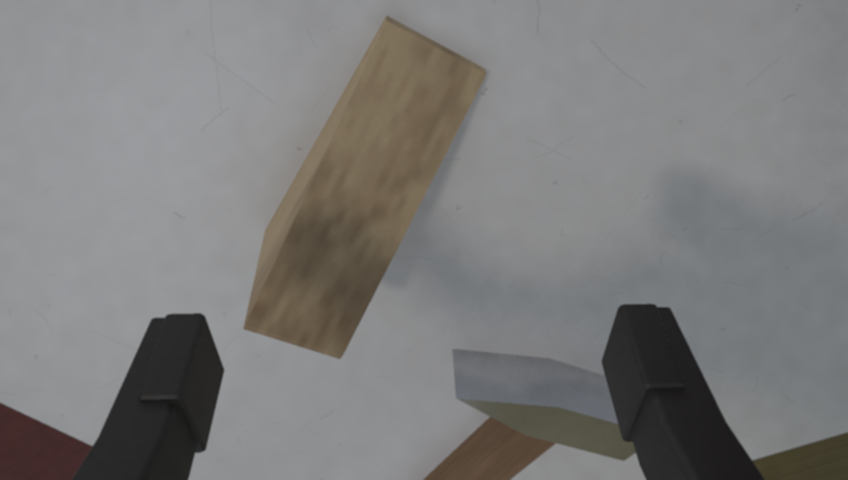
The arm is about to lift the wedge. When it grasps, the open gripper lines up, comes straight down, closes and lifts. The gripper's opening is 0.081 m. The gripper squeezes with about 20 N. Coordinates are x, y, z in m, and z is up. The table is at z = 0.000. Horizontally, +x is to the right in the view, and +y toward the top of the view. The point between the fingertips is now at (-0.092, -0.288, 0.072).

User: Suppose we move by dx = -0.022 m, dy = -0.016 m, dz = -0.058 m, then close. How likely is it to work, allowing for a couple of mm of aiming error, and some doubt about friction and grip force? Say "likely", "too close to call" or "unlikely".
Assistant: too close to call

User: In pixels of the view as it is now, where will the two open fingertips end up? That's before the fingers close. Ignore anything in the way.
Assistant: (193, 215) and (475, 210)

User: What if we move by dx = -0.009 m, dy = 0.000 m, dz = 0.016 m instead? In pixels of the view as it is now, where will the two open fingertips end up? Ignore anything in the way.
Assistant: (149, 411) and (579, 400)

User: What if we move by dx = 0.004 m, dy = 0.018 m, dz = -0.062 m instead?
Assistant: (265, 105) and (581, 101)

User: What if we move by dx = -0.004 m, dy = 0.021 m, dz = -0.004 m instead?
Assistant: (173, 258) and (603, 249)

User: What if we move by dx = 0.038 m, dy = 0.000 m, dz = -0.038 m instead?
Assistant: (401, 216) and (724, 210)

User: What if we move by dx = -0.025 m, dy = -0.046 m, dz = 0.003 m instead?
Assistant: (152, 467) and (476, 459)

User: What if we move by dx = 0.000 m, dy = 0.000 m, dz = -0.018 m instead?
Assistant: (232, 278) and (590, 271)
